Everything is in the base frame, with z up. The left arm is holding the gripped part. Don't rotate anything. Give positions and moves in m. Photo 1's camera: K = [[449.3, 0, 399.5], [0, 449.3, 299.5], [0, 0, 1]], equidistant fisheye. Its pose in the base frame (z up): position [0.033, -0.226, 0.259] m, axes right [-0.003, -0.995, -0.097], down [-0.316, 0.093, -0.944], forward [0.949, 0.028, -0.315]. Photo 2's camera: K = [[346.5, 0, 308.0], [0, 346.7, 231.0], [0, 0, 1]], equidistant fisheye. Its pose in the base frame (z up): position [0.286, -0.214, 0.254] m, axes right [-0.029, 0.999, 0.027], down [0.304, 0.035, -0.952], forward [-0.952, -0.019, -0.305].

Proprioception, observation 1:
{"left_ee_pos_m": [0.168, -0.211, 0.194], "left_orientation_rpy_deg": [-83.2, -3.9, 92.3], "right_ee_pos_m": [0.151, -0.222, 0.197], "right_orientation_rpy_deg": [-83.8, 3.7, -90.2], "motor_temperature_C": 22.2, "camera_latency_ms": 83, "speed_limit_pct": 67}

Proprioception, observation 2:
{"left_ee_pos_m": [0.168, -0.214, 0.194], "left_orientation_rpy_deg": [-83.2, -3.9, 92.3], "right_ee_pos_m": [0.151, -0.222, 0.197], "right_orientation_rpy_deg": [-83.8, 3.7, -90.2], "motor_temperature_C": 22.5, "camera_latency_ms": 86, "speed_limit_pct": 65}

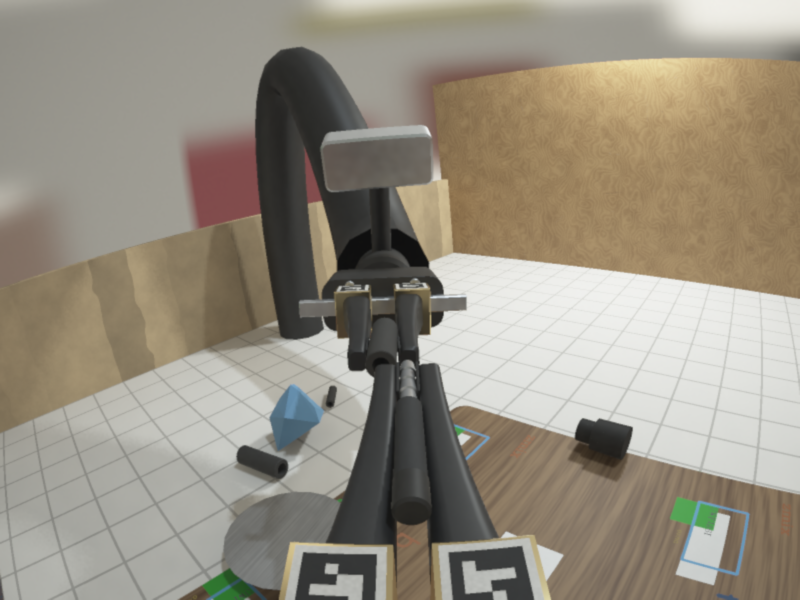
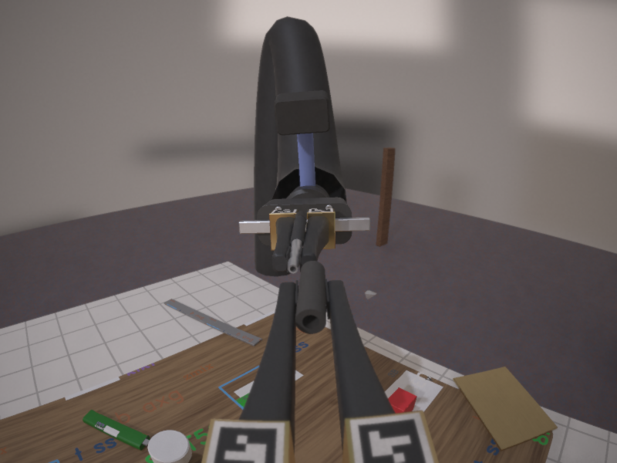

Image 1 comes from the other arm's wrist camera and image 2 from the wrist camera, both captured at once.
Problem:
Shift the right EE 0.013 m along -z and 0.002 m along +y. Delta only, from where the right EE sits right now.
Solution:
[0.000, 0.002, -0.013]
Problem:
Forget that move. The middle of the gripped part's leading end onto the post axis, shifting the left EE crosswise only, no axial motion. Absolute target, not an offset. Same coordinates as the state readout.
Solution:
[0.168, -0.222, 0.194]
